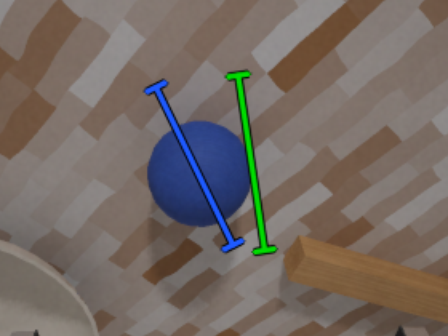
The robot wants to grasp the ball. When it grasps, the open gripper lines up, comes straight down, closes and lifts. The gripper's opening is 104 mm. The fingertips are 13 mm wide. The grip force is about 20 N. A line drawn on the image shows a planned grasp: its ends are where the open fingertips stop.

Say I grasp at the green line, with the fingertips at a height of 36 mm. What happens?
It slips out as the fingers close.
